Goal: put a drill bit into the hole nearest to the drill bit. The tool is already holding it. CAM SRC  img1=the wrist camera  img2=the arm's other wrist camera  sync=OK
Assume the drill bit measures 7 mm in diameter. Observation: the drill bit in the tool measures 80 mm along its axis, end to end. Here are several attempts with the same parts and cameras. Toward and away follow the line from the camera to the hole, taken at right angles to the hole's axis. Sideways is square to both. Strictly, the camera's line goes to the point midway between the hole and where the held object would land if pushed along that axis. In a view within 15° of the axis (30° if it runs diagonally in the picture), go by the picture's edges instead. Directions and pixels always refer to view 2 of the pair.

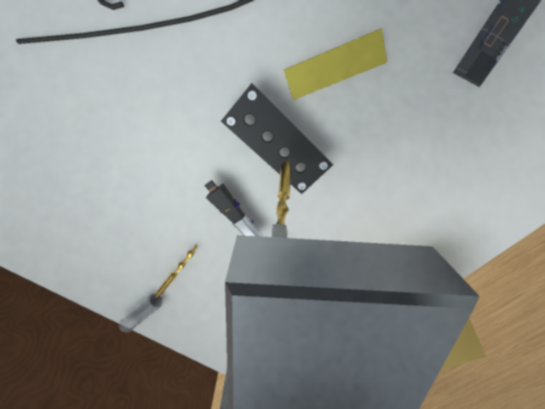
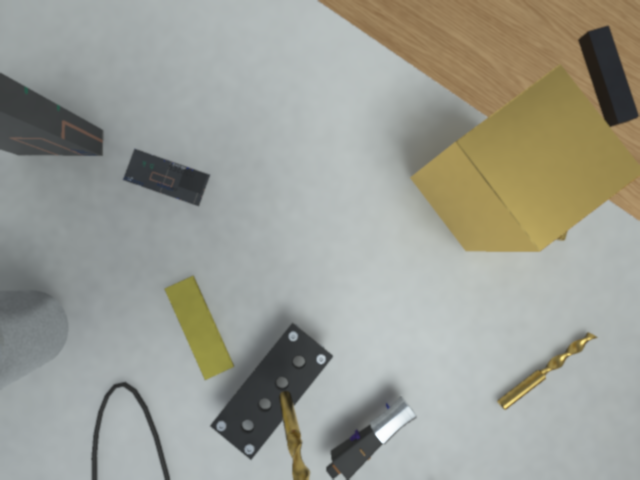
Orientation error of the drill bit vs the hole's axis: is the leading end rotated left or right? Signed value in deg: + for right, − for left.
-13
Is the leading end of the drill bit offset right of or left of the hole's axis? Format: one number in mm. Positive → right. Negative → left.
4
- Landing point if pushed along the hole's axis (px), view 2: (288, 382)

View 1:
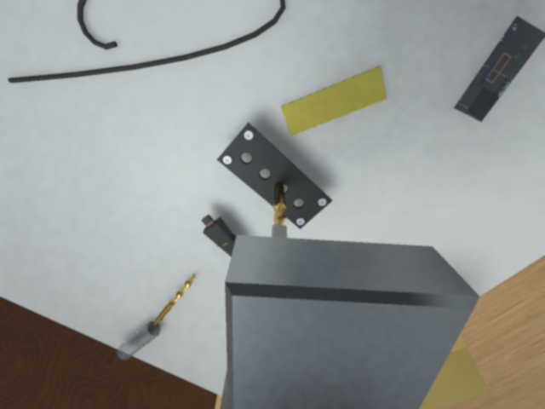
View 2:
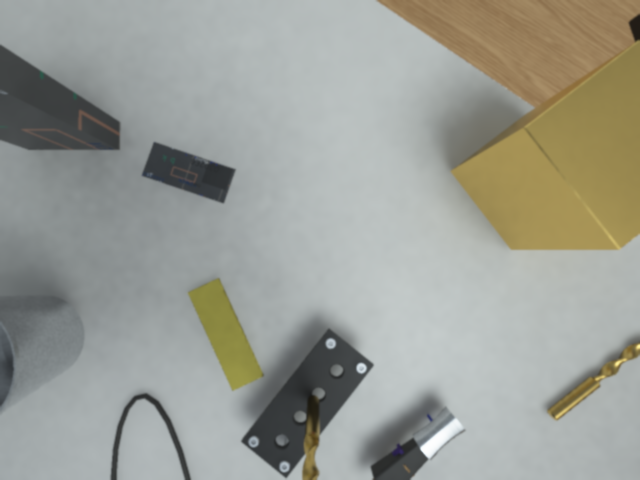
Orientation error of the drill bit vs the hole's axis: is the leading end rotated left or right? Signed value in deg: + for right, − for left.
0
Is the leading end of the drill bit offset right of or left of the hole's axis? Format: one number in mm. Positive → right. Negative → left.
-3
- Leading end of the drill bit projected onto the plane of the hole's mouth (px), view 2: (313, 399)

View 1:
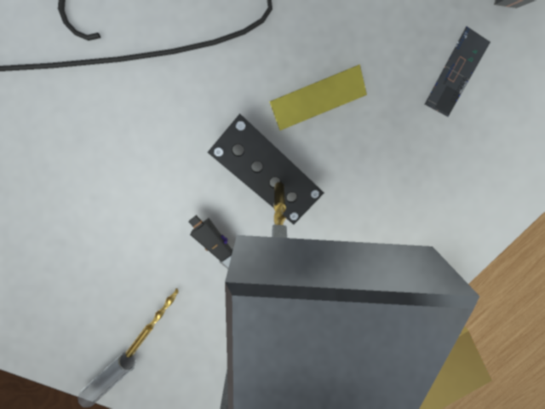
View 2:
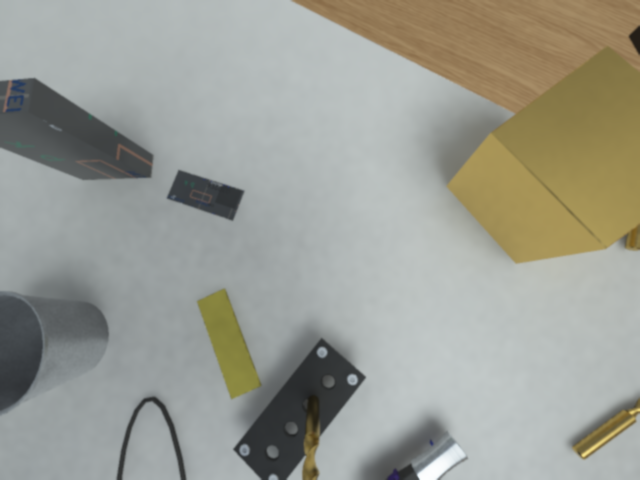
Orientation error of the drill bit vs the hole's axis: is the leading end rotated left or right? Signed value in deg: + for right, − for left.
-10
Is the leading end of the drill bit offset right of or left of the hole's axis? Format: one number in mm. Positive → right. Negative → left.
1
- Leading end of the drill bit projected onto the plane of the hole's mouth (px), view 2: (313, 400)
